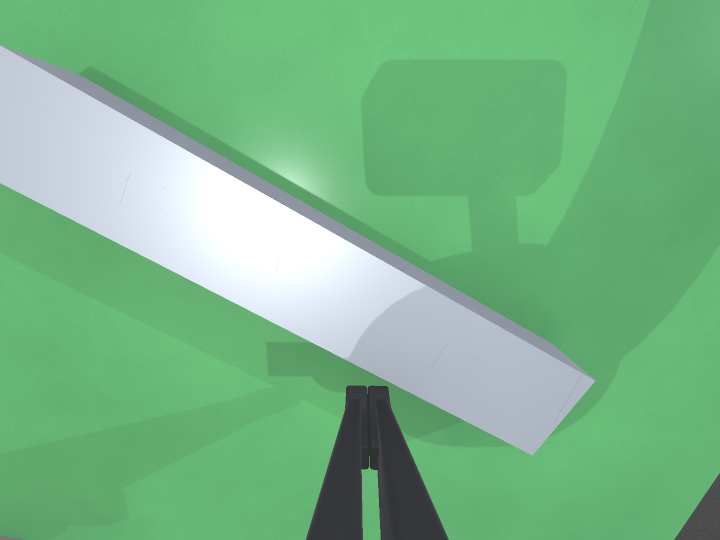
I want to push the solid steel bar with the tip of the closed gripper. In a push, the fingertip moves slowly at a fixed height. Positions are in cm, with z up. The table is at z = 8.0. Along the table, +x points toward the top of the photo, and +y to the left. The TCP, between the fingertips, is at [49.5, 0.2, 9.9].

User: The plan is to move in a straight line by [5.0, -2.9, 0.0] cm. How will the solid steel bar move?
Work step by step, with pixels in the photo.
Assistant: The push goes from [367, 395] to [462, 249].
In the photo, it goes mostly up.
The center of mass is at [313, 271]. Projected to the push's height, it's at [310, 276].
The push's line passes right of the center of mass.
Pushing up, right of the center of mass, turns it counterclockwise.
Answer: It slides, and turns counterclockwise by about 30° (seen from above).
